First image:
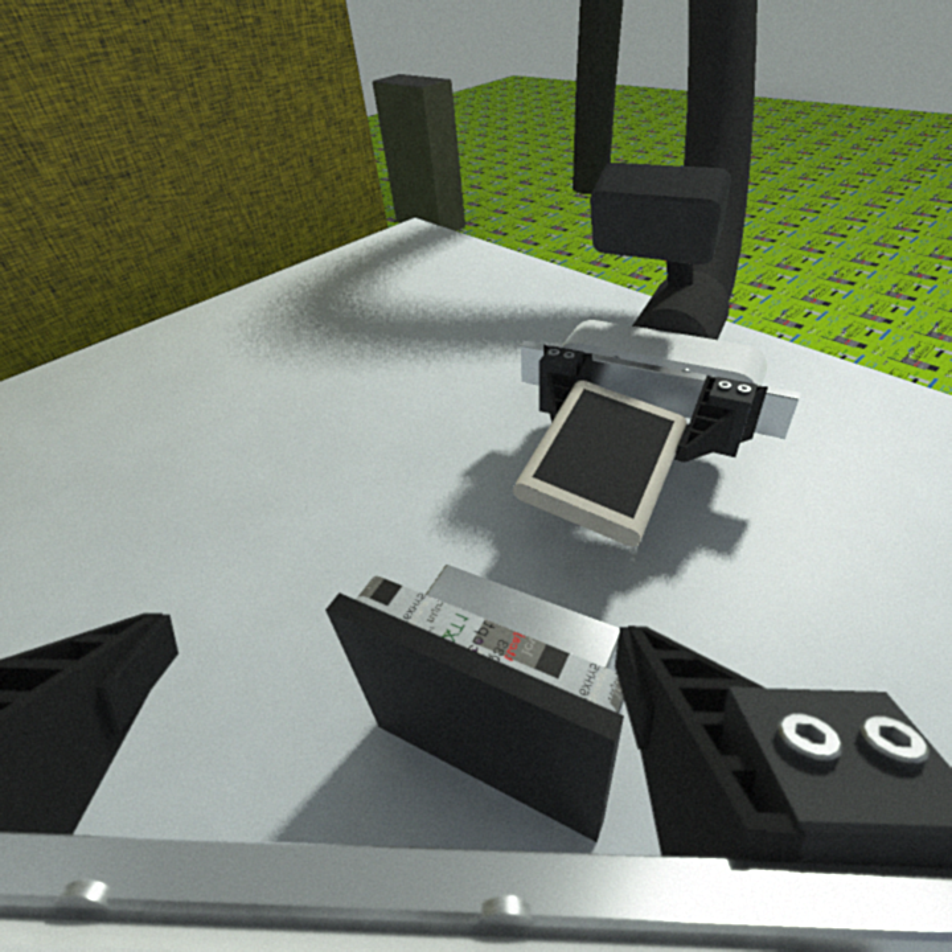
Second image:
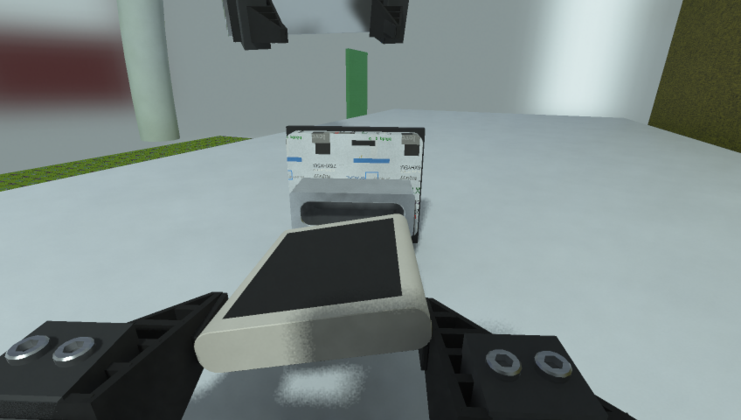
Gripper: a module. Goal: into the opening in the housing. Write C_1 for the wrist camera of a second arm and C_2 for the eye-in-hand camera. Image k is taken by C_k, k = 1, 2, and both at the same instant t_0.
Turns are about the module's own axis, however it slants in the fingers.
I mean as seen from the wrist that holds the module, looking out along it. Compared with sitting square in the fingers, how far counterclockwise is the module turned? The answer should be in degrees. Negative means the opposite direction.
10
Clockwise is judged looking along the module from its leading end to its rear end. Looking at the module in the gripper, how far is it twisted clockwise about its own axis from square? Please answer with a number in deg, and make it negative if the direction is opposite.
10
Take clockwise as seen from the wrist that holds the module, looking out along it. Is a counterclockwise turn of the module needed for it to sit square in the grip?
no
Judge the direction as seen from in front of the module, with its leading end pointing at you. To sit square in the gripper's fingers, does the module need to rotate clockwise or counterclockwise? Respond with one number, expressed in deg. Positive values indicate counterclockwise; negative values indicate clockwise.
10
